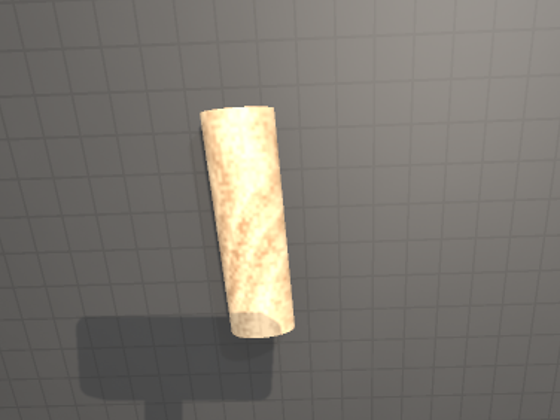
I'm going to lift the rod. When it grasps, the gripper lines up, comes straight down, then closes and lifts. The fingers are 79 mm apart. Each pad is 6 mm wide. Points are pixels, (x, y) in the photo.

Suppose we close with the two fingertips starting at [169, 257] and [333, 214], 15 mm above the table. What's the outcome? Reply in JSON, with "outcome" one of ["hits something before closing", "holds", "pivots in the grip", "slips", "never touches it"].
{"outcome": "holds"}
